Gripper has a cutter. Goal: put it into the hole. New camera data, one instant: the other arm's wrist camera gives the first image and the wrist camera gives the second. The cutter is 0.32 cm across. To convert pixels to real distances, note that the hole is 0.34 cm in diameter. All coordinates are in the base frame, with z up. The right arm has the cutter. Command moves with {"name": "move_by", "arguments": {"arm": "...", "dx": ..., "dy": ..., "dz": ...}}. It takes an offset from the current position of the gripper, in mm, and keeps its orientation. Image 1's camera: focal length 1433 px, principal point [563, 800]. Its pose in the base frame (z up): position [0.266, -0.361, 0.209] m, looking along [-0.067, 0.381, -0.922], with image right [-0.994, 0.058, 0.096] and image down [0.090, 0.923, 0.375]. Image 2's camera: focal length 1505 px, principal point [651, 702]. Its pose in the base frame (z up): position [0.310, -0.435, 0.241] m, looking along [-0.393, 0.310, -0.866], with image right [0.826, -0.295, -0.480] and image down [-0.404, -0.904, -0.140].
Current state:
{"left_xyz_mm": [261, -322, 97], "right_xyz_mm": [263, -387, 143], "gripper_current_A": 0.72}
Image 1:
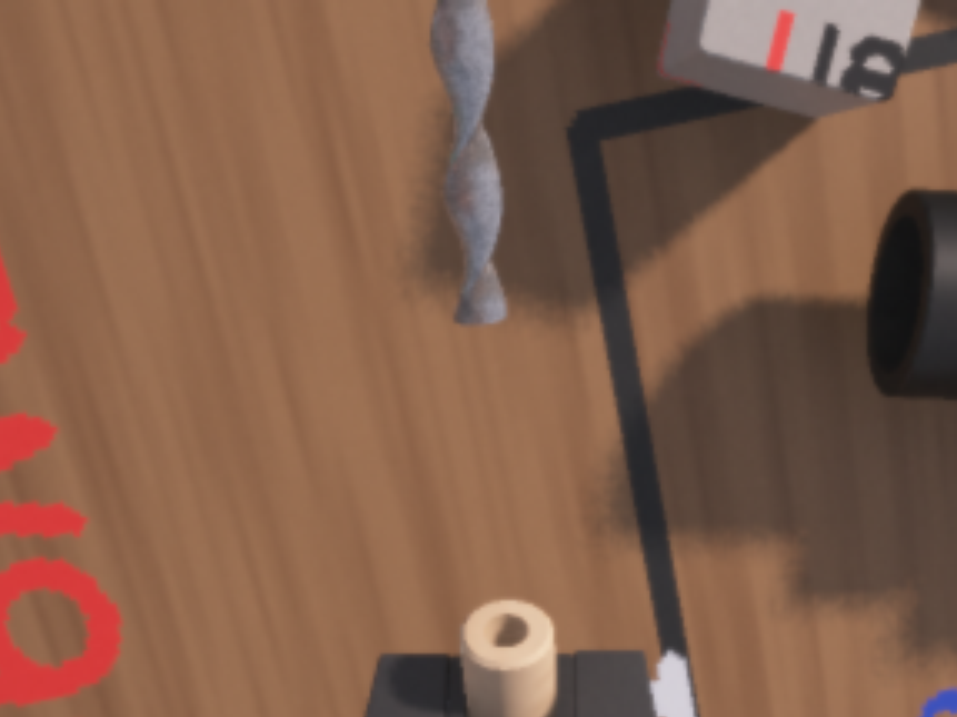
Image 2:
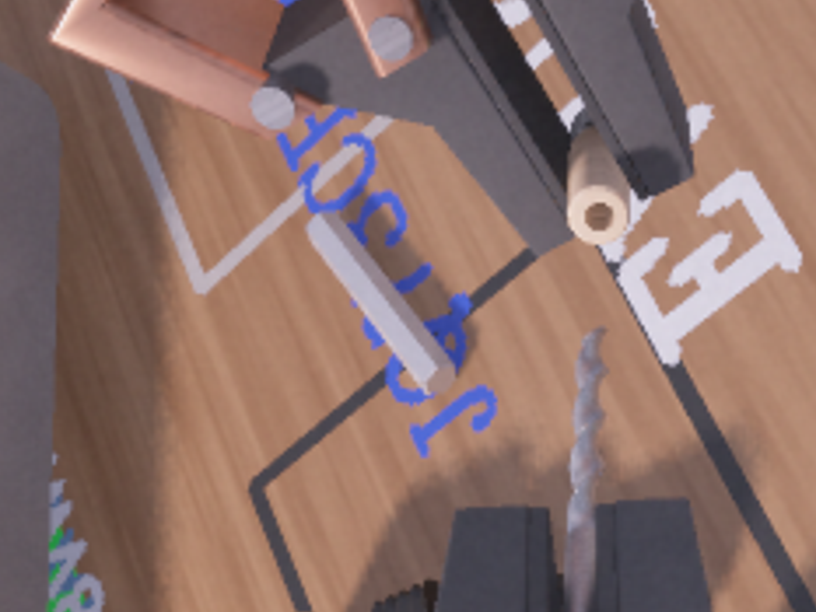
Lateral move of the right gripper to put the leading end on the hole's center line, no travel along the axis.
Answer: {"name": "move_by", "arguments": {"arm": "right", "dx": 0, "dy": -1, "dz": -1}}
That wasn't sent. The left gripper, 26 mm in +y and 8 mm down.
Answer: {"name": "move_by", "arguments": {"arm": "left", "dx": 0, "dy": 26, "dz": -8}}
